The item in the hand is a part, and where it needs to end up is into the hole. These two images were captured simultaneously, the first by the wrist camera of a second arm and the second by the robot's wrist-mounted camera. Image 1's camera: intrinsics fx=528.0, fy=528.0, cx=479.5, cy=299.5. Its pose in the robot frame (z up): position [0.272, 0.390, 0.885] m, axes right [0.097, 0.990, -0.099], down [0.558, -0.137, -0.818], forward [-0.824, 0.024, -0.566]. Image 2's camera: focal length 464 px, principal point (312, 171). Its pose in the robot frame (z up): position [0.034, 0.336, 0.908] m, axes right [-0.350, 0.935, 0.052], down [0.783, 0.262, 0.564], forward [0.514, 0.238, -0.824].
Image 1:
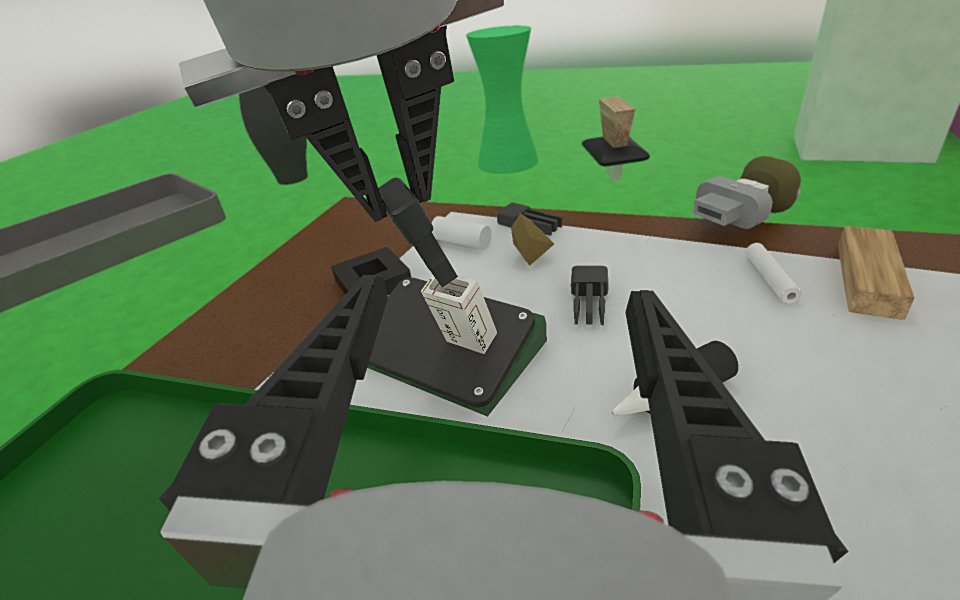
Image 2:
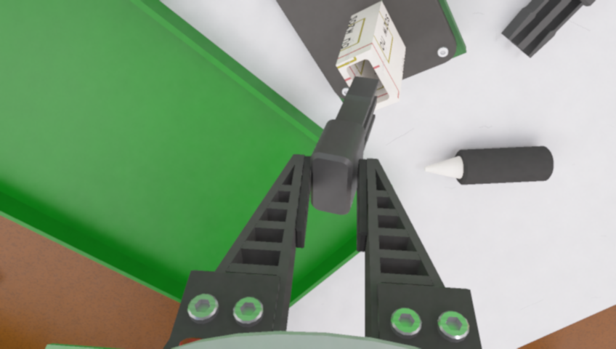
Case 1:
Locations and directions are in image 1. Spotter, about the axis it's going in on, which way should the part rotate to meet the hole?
Counterclockwise

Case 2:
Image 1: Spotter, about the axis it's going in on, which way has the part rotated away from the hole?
Clockwise

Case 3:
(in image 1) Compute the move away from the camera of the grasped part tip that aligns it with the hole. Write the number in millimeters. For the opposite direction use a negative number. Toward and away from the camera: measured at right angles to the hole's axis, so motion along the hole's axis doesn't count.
0.1

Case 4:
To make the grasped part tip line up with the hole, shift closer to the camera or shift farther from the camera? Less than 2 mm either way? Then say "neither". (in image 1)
neither

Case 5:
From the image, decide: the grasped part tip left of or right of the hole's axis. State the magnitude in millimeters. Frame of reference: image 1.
0.0 mm

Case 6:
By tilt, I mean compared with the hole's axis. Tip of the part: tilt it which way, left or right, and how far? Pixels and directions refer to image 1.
6° to the left

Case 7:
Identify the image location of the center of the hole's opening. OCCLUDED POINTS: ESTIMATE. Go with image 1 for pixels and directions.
(448, 285)

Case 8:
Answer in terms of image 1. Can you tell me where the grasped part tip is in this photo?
(442, 272)

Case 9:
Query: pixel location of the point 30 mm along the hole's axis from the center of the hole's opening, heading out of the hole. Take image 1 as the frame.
(425, 234)

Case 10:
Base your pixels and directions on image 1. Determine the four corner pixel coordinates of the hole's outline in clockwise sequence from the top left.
(437, 274), (470, 282), (460, 297), (427, 288)

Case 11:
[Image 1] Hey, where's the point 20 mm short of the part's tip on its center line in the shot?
(422, 239)

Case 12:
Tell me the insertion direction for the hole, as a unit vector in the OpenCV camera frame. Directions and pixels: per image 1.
[0.25, 0.63, 0.73]

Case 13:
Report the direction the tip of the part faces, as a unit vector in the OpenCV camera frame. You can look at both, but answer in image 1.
[0.34, 0.60, 0.73]

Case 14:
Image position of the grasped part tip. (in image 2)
(365, 97)

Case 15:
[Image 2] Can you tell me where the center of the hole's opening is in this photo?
(368, 83)

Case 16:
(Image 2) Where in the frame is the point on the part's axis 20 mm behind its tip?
(350, 133)

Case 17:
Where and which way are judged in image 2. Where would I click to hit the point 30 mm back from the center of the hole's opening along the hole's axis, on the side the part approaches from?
(356, 139)

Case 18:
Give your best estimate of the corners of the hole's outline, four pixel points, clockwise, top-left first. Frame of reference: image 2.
(344, 67), (367, 57), (391, 98), (368, 107)

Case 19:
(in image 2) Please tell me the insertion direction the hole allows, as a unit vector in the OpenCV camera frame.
[0.20, -0.67, 0.71]

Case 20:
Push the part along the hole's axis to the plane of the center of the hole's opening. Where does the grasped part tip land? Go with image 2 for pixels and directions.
(368, 83)

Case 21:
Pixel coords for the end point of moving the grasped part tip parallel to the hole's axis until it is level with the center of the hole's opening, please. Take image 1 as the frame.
(448, 285)
